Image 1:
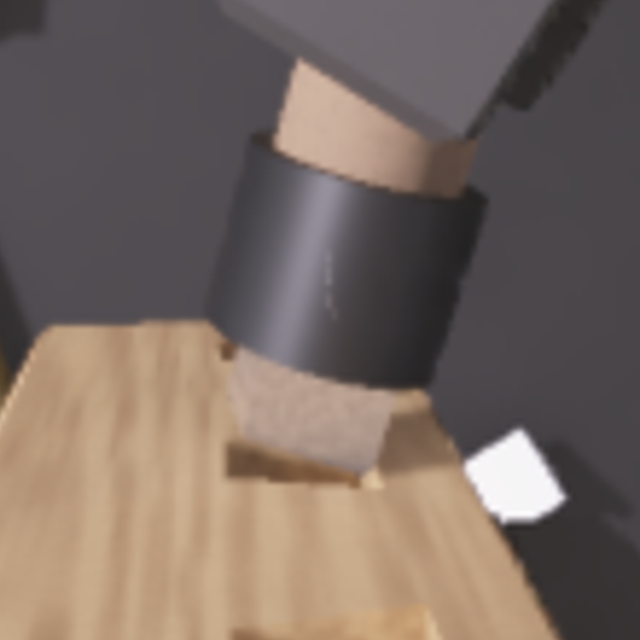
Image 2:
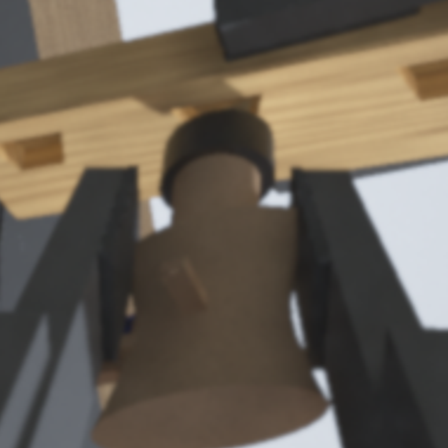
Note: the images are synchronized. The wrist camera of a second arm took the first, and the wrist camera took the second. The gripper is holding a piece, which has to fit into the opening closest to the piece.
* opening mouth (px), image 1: [297, 457]
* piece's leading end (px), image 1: [291, 429]
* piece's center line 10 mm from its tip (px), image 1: [332, 286]
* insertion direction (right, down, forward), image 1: [0.05, 0.96, 0.27]
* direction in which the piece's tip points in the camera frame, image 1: [-0.22, 0.92, 0.34]
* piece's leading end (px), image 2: [218, 127]
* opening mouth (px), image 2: [222, 119]
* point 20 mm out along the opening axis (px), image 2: [221, 203]
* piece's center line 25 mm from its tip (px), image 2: [214, 209]
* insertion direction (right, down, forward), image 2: [0.09, -0.80, 0.59]
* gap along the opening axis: 2 mm
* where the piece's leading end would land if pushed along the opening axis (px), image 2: [219, 121]
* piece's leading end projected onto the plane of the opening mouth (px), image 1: [291, 455]
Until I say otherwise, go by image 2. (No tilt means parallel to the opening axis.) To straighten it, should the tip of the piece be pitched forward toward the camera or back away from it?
The tip should be pitched forward toward the camera.
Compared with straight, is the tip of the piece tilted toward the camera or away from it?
The tip is tilted 16° away from the camera.
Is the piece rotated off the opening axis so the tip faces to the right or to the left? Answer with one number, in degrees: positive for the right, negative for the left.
1
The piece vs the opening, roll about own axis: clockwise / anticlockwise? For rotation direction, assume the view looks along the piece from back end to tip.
anticlockwise
